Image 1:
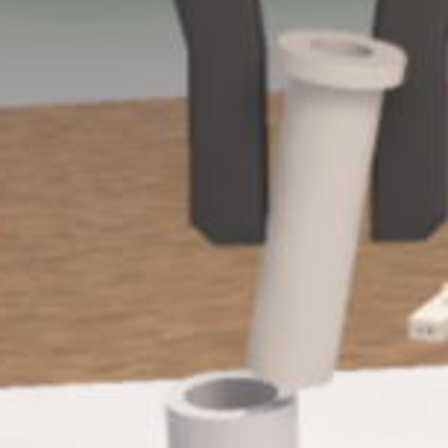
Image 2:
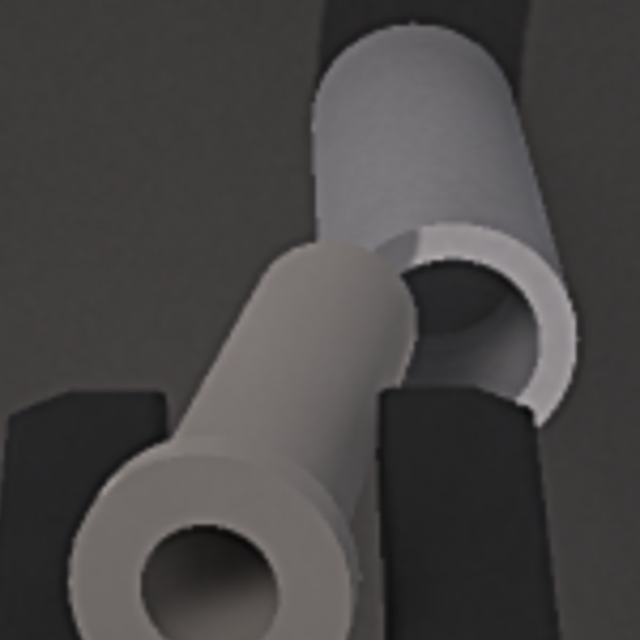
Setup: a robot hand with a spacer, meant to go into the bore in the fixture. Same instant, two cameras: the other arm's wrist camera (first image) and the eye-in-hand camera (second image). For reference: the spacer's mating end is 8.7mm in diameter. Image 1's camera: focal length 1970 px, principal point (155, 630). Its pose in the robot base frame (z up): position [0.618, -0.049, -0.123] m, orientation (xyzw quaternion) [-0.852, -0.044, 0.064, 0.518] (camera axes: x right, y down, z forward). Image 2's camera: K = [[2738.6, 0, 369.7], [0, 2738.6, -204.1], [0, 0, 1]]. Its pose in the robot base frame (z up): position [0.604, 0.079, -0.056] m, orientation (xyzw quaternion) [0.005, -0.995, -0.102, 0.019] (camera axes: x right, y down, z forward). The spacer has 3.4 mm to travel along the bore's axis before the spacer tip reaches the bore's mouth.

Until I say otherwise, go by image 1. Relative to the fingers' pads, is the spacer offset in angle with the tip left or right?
Left
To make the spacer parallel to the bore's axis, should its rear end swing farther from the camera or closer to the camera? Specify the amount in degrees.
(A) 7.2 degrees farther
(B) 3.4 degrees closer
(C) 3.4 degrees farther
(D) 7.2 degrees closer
C
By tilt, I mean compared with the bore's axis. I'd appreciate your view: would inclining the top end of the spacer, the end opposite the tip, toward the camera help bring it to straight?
No
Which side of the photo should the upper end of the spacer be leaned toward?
The left.
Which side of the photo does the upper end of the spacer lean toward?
The right.
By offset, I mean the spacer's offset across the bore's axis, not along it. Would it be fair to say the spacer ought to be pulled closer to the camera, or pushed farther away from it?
pushed
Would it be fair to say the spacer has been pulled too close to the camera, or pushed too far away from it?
pulled
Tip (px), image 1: (289, 370)
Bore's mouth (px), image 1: (230, 393)
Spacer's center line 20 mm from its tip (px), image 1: (321, 173)
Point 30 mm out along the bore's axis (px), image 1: (216, 93)
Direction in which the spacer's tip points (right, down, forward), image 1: [-0.11, 0.85, 0.51]
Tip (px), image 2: (333, 321)
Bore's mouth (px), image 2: (450, 344)
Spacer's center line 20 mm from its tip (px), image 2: (262, 475)
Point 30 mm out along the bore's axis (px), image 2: (496, 623)
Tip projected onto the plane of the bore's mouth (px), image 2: (332, 296)
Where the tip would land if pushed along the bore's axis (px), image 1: (291, 403)
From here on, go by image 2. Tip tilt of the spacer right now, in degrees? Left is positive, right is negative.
-10.2°
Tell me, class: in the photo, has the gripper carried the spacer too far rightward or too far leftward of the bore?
It has carried it too far leftward.
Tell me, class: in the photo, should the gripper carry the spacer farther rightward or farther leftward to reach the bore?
It should carry it farther rightward.
